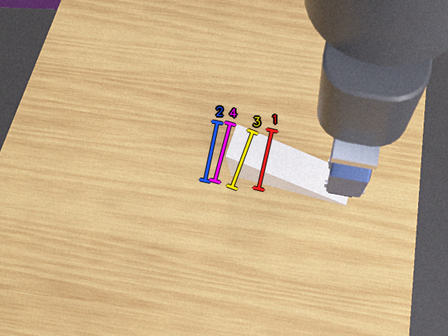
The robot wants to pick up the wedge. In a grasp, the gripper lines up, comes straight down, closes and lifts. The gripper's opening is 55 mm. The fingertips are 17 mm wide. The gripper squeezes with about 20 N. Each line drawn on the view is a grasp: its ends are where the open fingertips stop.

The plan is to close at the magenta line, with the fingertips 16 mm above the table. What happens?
A finger catches its edge, and pushes it aside.
